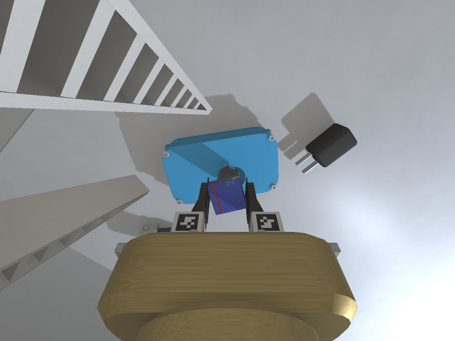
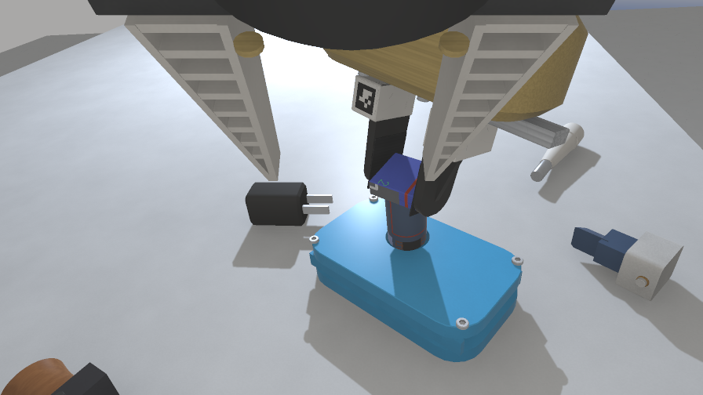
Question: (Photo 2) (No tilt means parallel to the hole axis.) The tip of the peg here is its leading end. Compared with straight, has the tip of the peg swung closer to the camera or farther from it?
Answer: farther

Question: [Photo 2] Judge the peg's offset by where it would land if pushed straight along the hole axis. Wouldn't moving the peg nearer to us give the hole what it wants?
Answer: No
